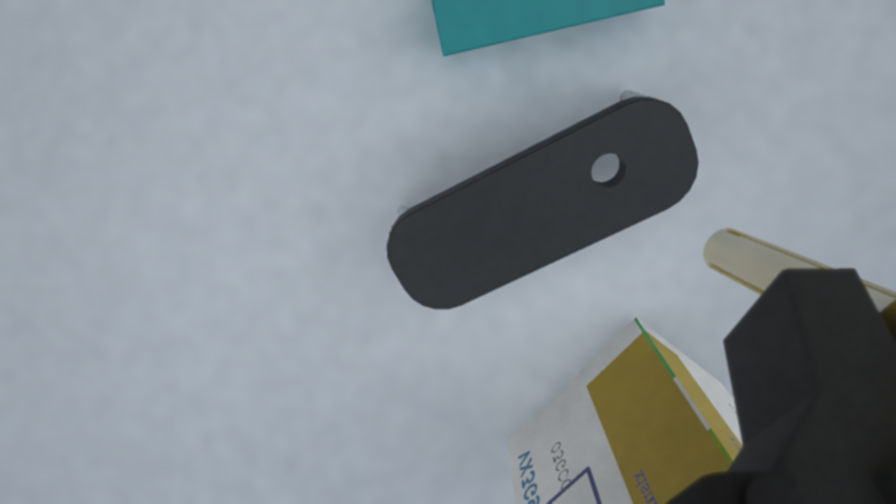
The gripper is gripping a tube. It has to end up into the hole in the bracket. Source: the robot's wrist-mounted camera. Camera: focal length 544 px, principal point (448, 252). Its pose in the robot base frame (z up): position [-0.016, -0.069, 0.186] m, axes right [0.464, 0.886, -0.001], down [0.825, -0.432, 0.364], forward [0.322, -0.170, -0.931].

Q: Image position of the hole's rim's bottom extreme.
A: (606, 187)
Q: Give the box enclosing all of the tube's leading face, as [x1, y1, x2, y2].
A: [703, 228, 745, 270]
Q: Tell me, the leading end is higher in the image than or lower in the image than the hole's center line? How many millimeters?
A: Higher, 2.4 mm
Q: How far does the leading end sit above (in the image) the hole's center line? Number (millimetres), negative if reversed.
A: +2.4
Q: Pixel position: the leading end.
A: (724, 249)
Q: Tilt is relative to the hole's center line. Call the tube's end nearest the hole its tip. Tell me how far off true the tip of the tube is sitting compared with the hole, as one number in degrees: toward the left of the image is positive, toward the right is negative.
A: 6°
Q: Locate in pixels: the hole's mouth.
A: (608, 170)
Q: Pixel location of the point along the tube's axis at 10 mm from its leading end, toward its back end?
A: (763, 267)
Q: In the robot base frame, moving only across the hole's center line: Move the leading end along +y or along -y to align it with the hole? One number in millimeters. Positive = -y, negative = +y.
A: +1.3
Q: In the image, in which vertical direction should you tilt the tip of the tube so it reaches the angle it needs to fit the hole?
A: Up
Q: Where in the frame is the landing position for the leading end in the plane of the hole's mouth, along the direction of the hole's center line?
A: (610, 162)
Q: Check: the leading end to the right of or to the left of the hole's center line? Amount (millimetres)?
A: Right, 0.2 mm
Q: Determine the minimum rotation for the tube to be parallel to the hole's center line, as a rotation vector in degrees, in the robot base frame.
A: [8, 2, 0]
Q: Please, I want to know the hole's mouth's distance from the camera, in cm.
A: 16.6 cm
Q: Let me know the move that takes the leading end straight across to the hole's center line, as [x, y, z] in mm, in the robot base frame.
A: [2.0, -1.3, 0.0]
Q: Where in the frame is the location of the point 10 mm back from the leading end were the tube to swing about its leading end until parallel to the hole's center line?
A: (755, 273)
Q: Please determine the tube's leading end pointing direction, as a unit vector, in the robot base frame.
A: [0.03, -0.14, -0.99]
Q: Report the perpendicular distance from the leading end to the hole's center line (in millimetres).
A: 2.4 mm
